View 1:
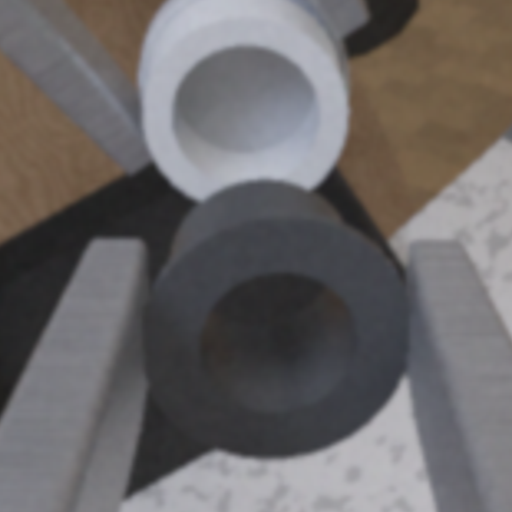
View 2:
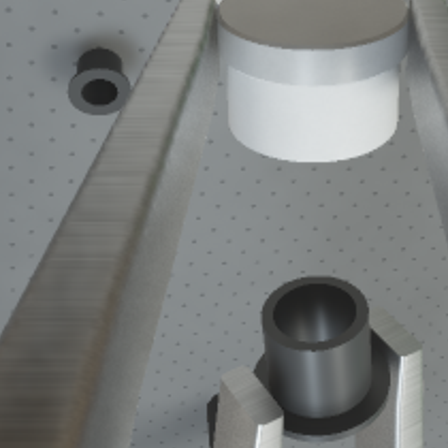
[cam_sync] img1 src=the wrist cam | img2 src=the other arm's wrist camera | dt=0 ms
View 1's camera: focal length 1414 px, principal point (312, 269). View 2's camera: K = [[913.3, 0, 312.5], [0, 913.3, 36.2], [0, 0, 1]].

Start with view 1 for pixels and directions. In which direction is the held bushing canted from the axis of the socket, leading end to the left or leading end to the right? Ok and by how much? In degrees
4° left

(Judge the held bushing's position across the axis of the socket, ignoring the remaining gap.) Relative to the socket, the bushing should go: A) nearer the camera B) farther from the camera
A
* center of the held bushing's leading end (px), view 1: (261, 263)
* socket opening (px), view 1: (245, 117)
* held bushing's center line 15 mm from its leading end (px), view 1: (272, 315)
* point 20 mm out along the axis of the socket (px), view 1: (247, 164)
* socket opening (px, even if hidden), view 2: (312, 117)
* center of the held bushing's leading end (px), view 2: (314, 311)
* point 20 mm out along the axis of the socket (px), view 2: (312, 201)
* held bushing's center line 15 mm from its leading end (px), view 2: (319, 361)
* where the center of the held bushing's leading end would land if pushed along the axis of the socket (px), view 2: (315, 112)
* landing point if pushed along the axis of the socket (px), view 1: (254, 125)

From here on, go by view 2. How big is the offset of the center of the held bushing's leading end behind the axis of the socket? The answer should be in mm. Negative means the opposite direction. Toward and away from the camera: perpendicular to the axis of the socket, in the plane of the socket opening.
2

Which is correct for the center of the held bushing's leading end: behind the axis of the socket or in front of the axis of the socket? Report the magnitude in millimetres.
2 mm behind
